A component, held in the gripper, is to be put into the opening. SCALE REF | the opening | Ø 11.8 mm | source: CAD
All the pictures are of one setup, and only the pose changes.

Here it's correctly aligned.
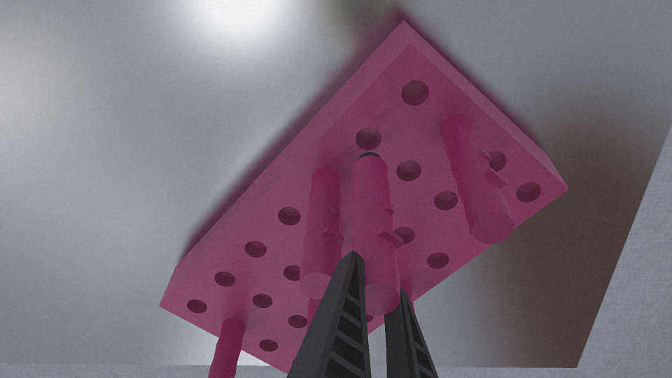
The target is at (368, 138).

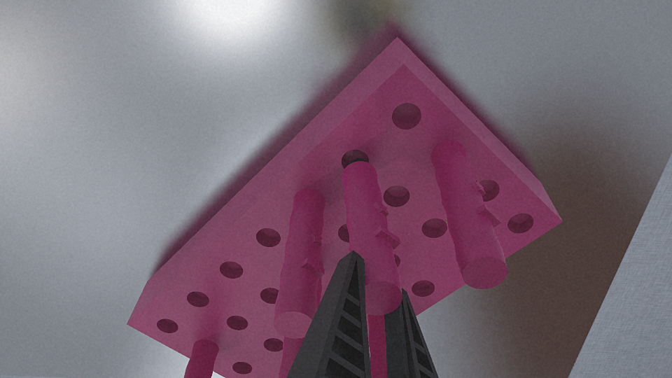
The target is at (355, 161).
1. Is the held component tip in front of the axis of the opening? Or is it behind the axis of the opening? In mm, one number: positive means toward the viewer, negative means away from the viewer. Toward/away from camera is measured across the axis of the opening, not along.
-1.6
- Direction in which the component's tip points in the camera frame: [-0.04, -0.52, 0.85]

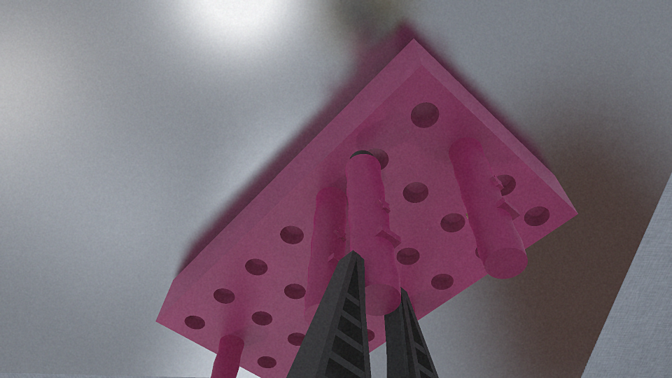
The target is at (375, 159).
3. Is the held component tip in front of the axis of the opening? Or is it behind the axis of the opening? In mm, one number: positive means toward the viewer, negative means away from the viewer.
6.4
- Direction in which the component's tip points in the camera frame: [-0.02, -0.57, 0.82]

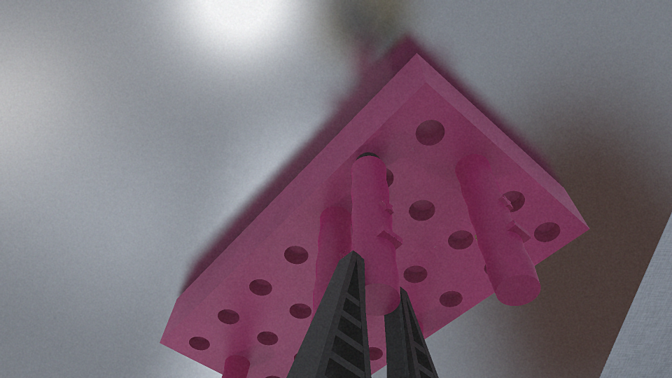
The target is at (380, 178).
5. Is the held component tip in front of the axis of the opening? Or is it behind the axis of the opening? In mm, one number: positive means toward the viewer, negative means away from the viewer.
9.3
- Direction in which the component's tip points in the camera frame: [0.02, -0.56, 0.83]

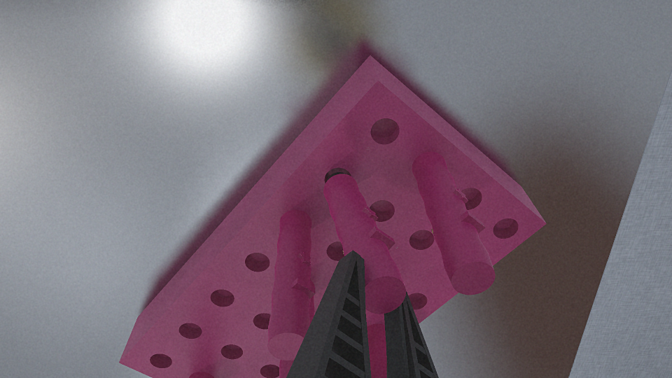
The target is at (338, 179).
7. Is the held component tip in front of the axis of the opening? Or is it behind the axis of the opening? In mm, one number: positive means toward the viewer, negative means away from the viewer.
-0.4
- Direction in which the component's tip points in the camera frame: [-0.17, -0.43, 0.89]

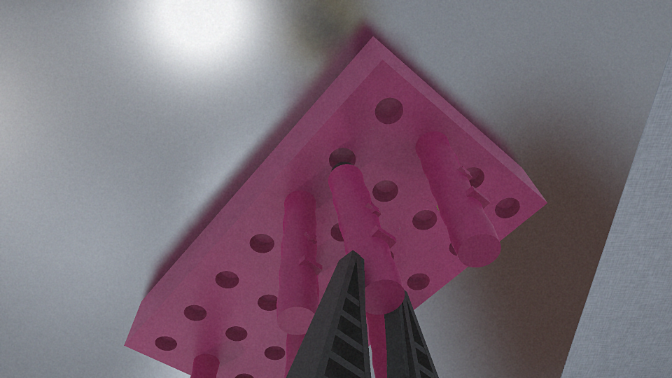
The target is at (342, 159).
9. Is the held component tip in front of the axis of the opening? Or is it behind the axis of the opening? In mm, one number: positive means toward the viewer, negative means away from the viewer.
-1.7
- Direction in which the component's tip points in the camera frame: [-0.14, -0.50, 0.86]

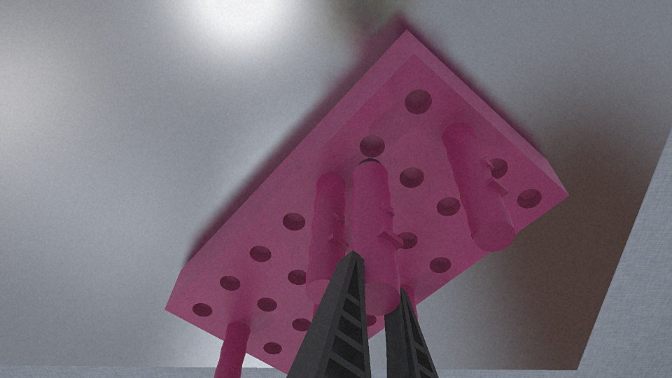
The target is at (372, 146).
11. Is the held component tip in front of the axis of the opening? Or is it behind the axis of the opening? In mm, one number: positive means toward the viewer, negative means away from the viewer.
1.8
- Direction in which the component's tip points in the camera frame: [0.03, -0.52, 0.85]

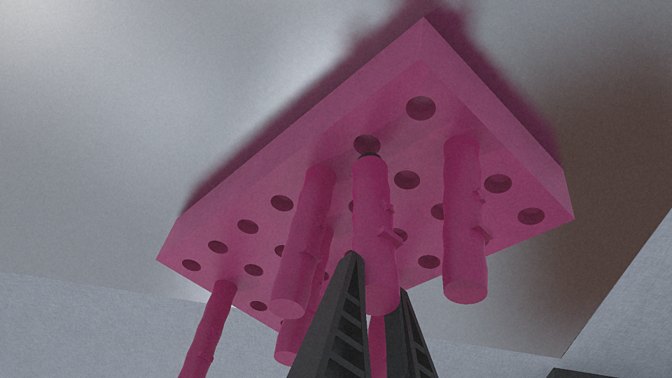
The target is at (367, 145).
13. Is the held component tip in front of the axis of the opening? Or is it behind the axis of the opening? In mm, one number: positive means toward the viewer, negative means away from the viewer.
-2.4
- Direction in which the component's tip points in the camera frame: [0.03, -0.56, 0.83]
